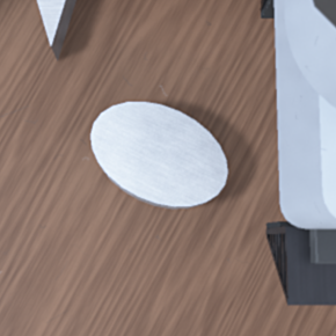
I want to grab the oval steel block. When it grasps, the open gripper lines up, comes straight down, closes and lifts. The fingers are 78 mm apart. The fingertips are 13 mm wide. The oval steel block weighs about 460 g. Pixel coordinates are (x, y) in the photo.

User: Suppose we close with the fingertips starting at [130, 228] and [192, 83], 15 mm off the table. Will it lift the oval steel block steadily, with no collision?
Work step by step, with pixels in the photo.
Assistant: Way in: clear.
The fingers overlap it by 9 mm from their tips.
Width at the pads: 45 mm
Once gripped, the pads press on it head-on.
Weight: about 460 g
Center of mass: [158, 156], 1 mm horizontally from the middle of where it's gripped
The pads can hold that.
Answer: Yes
